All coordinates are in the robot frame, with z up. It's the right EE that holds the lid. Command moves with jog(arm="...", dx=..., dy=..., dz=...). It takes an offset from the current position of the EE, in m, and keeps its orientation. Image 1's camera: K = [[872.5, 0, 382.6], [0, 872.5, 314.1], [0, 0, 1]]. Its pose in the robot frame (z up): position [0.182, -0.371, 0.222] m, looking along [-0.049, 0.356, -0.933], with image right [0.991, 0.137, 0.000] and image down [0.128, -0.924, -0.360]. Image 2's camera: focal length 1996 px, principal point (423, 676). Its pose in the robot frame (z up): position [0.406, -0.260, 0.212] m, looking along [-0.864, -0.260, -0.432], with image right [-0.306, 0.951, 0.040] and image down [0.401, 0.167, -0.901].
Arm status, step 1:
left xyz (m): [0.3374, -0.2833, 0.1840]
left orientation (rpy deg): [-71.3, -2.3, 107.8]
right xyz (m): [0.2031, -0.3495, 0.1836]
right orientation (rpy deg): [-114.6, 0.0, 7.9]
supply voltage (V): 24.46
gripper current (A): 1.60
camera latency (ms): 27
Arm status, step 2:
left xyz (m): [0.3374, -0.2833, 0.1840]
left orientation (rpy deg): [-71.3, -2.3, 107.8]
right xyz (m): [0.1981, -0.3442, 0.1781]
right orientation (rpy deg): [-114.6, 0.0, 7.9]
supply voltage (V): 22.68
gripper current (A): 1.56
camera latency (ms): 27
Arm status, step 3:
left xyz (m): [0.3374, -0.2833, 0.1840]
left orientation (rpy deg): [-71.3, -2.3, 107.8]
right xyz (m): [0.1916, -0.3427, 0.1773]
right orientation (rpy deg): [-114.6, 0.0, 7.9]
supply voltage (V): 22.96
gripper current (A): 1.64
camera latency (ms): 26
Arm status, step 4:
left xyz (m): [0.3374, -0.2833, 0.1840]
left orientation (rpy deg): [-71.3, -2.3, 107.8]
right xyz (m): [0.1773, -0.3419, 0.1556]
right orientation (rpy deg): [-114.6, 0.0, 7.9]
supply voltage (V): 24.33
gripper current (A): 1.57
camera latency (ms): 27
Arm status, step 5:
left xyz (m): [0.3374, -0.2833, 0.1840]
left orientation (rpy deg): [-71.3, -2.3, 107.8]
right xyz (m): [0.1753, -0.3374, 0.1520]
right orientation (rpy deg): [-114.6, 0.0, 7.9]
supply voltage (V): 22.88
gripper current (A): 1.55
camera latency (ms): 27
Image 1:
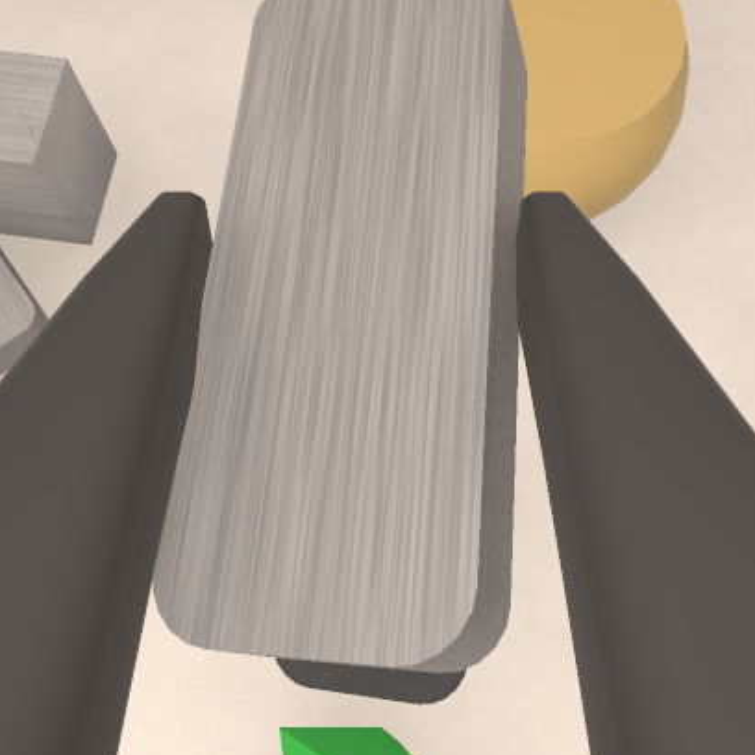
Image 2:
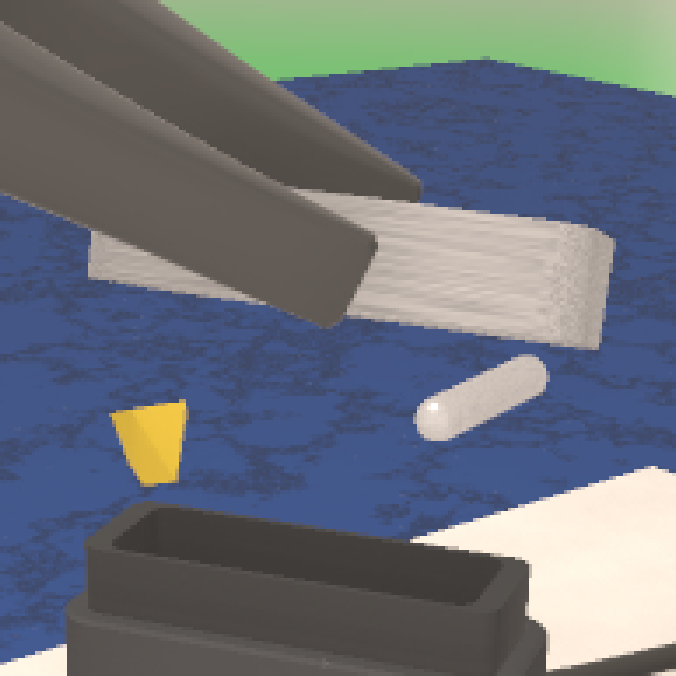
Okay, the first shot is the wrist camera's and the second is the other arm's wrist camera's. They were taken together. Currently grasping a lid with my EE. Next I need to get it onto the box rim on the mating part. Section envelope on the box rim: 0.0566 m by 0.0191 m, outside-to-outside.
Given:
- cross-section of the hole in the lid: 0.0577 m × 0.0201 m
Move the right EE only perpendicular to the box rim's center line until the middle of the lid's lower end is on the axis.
jog(arm="right", dx=0.0016, dy=-0.0039, dz=0.0000)
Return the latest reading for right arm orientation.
[-114.6, 0.0, 7.9]
